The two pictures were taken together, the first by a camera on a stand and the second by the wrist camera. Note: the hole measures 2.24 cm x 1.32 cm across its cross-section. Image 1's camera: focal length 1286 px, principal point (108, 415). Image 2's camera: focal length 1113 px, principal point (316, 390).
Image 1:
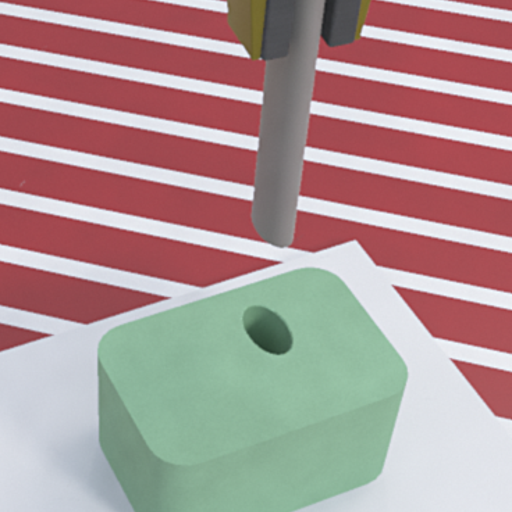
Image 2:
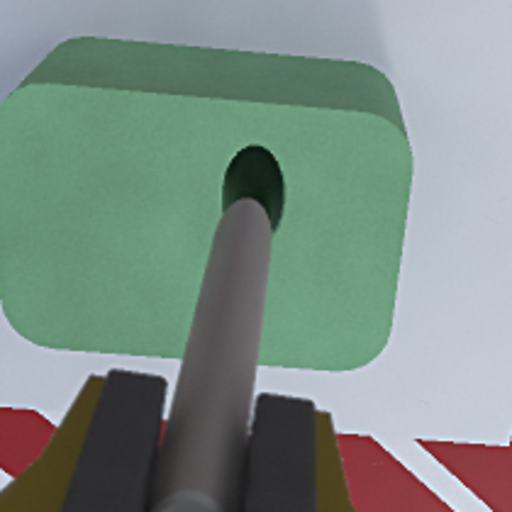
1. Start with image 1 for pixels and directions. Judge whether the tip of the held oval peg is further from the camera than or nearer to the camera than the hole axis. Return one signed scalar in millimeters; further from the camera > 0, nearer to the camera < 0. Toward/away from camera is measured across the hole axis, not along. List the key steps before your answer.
Image 1: leading end at (272, 227), hole at (267, 328)
Image 2: leading end at (241, 250), hole at (252, 197)
Let g be the gap along the axis, d the offset away from image 1's camera, and s the offset to the right in image 1
s ≈ -2.5 mm
In image 1 it looks 29.8 mm out along the axis: 0.68 g + 0.73 d = 29.8
In image 2 it looks 9.3 mm out along the axis: 0.33 g - 0.83 d + 0.45 s = 9.3
Solving: g = 40.2 mm, d = 3.4 mm
Answer: 3.4
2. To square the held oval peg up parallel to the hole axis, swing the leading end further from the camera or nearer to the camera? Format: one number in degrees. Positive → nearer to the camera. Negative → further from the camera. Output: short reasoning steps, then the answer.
If it were straight, the held oval peg would be seen about 47° from end-on
It's seen about 47° from end-on
Its tail end leans 47 - 47 = 0°
Answer: 0
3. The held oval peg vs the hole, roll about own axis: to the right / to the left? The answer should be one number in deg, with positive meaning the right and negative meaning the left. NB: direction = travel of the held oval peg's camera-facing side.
-5
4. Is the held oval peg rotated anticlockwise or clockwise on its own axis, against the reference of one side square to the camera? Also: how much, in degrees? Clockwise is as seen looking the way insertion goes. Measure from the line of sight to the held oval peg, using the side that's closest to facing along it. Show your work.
Across its leading end, its midline runs from (257, 230) to (286, 223)
Square to the camera, that would run from (256, 225) to (287, 228)
So it's rolled about 27° anticlockwise
Answer: 27 degrees anticlockwise
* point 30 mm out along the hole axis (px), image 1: (276, 260)
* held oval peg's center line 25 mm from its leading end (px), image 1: (279, 161)
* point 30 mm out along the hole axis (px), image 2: (244, 251)
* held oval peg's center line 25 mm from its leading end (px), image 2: (230, 309)
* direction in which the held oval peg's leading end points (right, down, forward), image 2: [0.01, -0.48, 0.88]
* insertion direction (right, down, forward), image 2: [0.00, -0.48, 0.88]
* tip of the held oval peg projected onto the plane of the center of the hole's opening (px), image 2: (252, 178)
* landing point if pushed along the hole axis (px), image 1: (260, 320)
